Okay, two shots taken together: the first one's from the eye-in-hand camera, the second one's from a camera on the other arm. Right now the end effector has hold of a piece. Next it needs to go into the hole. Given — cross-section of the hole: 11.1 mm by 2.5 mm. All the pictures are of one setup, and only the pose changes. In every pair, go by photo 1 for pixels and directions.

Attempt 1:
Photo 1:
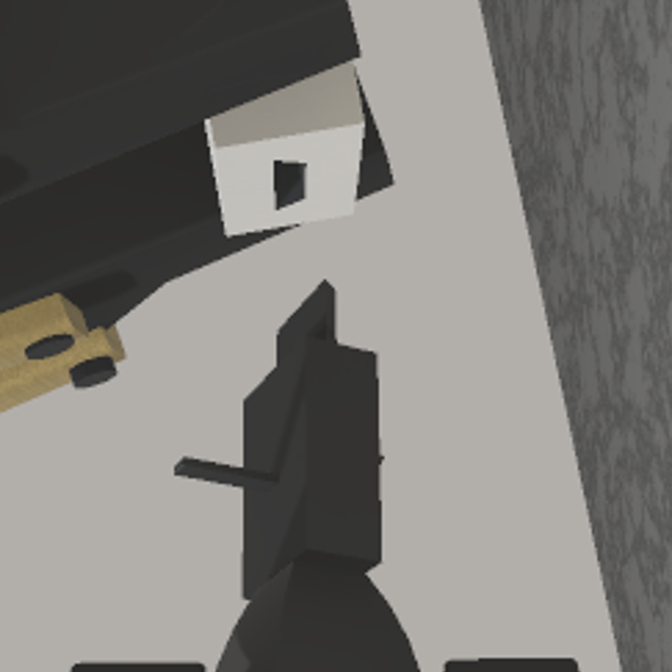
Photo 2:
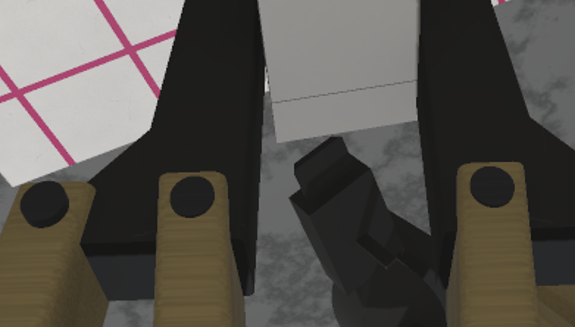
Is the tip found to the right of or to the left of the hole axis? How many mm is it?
0 mm

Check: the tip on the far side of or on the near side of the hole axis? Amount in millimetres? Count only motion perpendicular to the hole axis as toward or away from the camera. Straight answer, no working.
4 mm to the far side

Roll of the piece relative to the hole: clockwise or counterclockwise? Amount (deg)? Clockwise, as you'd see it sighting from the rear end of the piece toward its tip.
26.4° clockwise

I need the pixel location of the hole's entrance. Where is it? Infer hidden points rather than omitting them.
x=290, y=184

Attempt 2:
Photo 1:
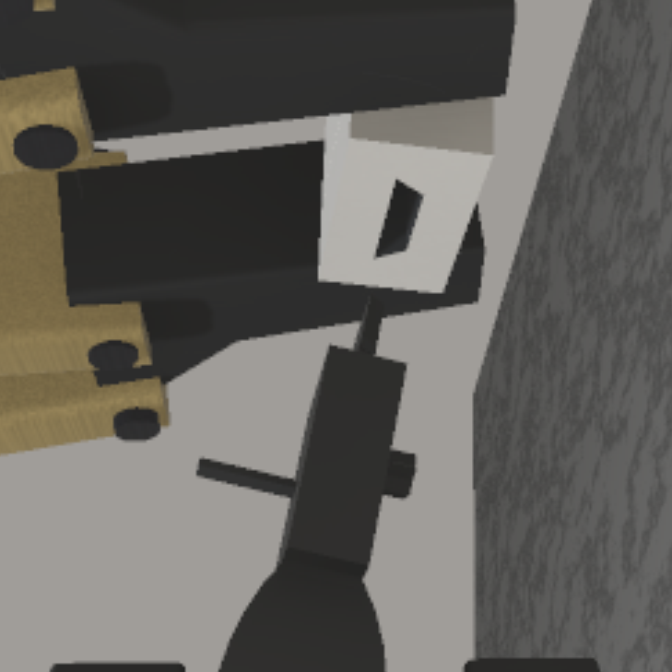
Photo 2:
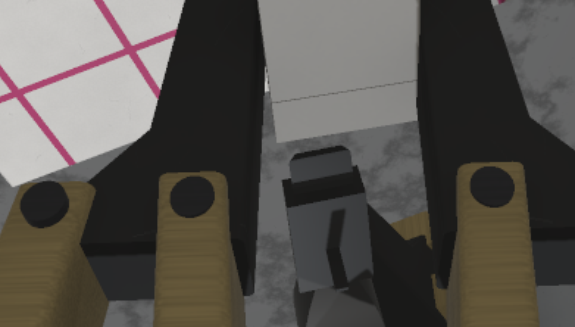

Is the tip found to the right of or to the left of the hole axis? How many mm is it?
2 mm left

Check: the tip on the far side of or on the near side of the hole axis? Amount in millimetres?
4 mm to the far side

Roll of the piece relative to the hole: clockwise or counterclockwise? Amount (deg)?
1.3° clockwise

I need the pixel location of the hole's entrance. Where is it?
x=399, y=222

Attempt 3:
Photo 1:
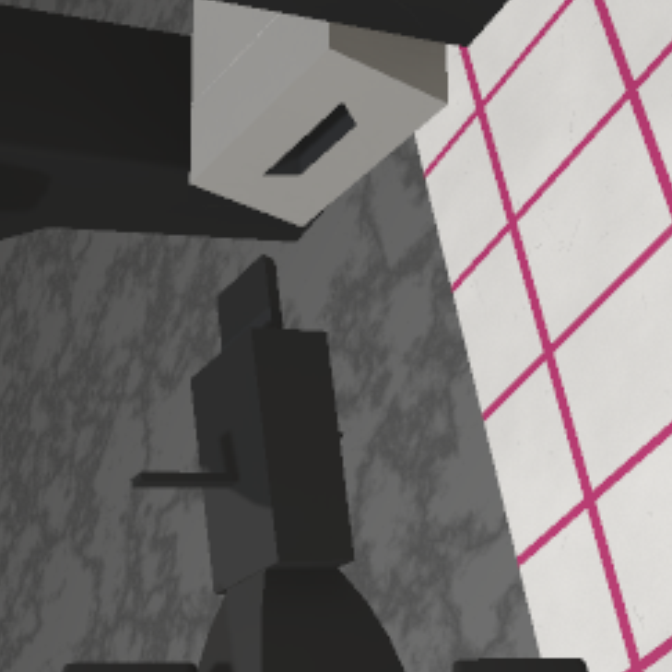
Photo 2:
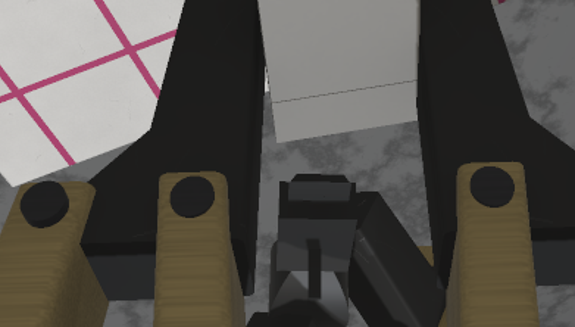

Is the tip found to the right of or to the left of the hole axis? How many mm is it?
5 mm left

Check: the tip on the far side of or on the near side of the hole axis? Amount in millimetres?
2 mm to the far side

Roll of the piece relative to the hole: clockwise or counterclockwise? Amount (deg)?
8.5° counterclockwise

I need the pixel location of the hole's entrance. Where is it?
x=314, y=145

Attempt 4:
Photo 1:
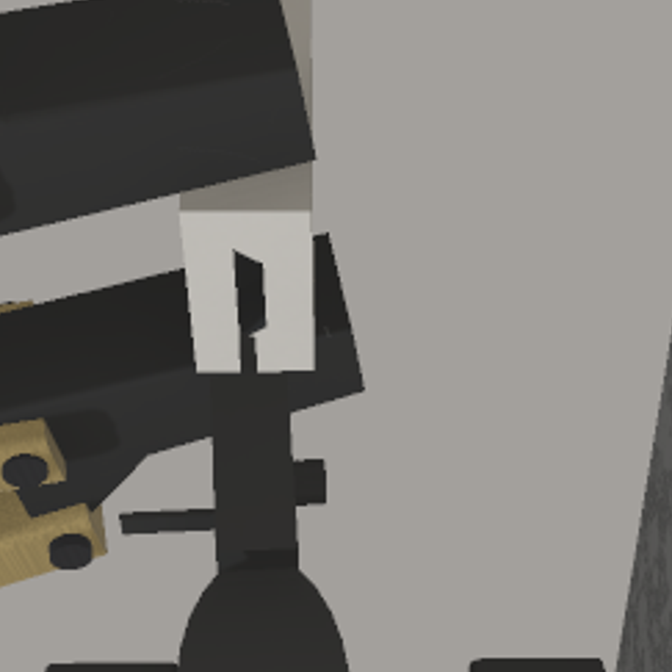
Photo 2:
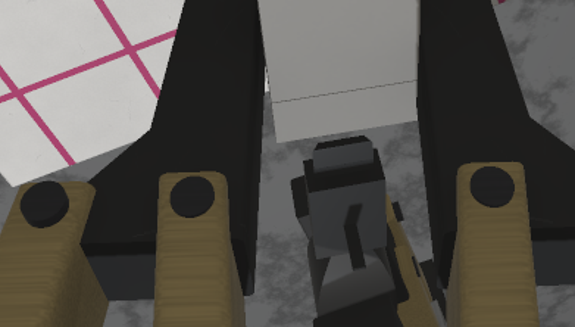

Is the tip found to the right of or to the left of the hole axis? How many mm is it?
0 mm

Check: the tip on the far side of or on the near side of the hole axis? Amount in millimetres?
0 mm

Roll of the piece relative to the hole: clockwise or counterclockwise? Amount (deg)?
0.0°

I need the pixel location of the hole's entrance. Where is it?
x=250, y=296

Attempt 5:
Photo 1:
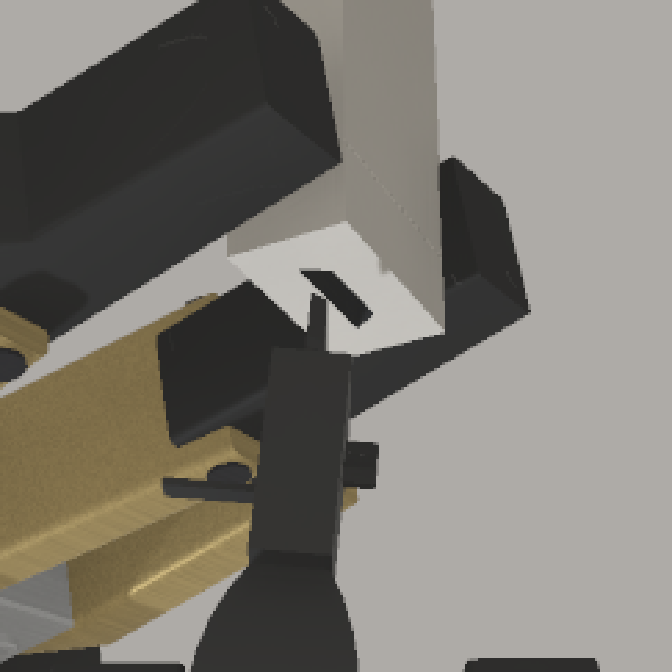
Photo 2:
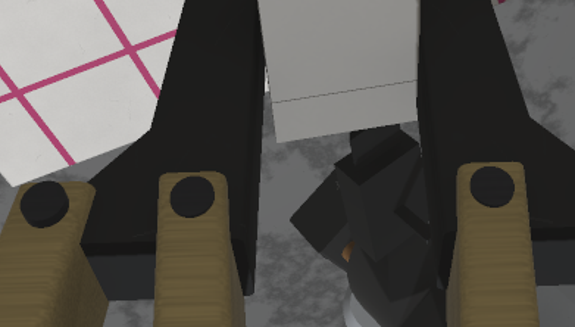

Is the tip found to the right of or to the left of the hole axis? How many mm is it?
2 mm left

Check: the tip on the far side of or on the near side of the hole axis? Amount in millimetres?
4 mm to the near side

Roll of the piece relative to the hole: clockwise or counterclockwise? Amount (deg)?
27.4° clockwise

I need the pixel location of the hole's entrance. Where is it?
x=341, y=296

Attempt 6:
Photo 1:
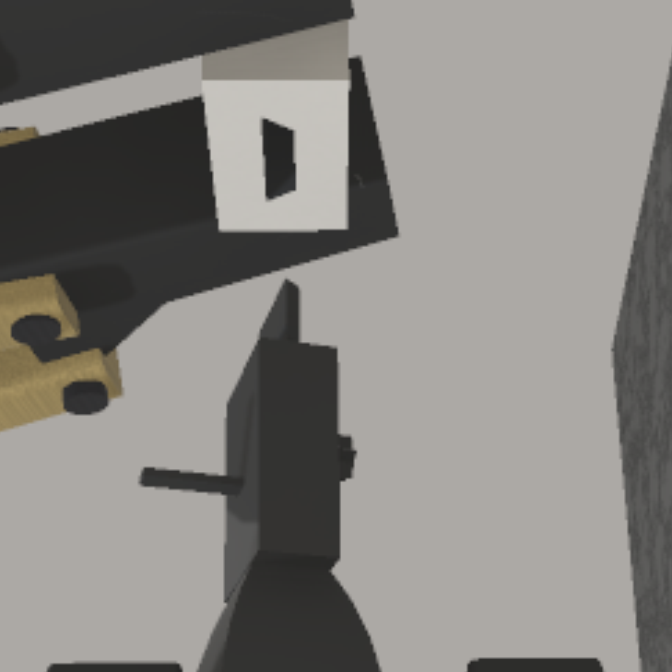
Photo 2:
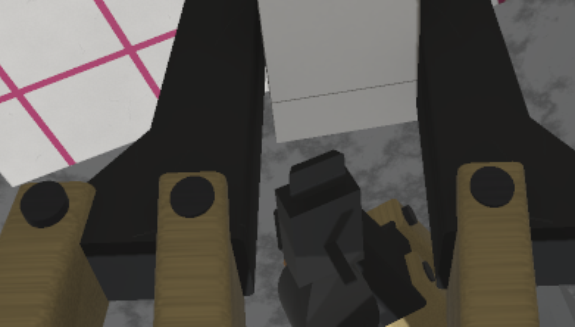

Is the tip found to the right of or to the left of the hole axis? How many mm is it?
0 mm

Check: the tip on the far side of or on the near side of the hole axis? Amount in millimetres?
4 mm to the far side

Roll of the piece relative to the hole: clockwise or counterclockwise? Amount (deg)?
15.9° clockwise

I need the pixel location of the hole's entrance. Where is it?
x=279, y=161
